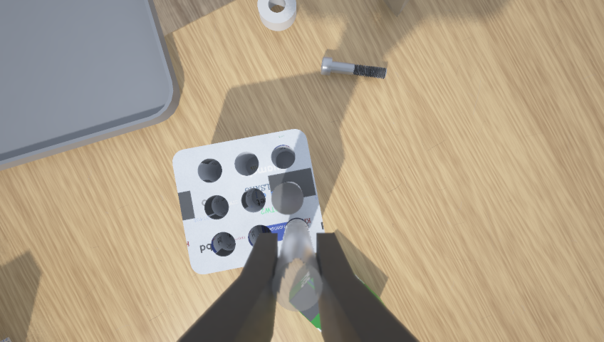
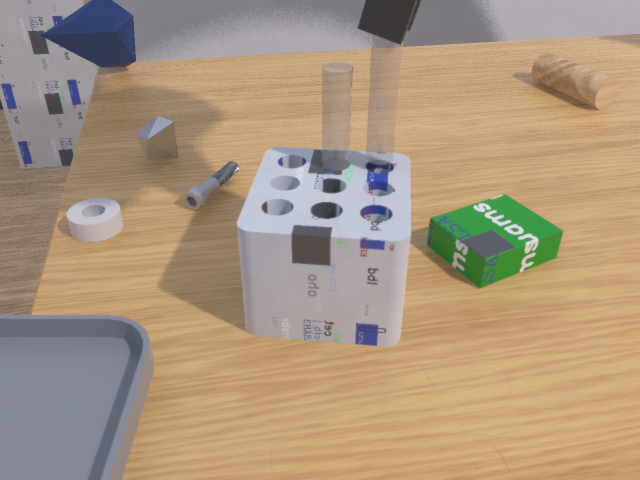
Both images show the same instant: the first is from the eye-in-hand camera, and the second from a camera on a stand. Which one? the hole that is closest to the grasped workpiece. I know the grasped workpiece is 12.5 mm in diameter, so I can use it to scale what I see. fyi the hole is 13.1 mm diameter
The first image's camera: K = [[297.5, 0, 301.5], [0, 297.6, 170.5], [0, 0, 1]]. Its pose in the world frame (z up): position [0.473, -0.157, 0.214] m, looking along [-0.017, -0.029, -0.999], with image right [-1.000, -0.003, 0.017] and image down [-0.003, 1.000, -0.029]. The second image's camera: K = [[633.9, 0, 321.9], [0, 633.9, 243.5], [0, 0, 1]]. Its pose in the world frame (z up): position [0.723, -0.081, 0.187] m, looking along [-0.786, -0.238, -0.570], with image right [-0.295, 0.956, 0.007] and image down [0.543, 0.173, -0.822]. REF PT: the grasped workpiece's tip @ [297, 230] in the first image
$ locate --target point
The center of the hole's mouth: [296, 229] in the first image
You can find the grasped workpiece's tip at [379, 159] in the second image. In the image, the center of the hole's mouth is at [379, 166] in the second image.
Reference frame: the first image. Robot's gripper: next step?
It's lined up and straight, so push it straight in.
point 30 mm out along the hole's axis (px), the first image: [297, 241]
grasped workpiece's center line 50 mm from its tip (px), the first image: [297, 254]
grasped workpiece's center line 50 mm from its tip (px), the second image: [386, 47]
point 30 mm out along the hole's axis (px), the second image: [383, 103]
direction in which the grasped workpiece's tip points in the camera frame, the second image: [0.00, 0.82, 0.57]
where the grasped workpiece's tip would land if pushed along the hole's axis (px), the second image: [379, 166]
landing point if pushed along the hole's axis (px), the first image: [297, 229]
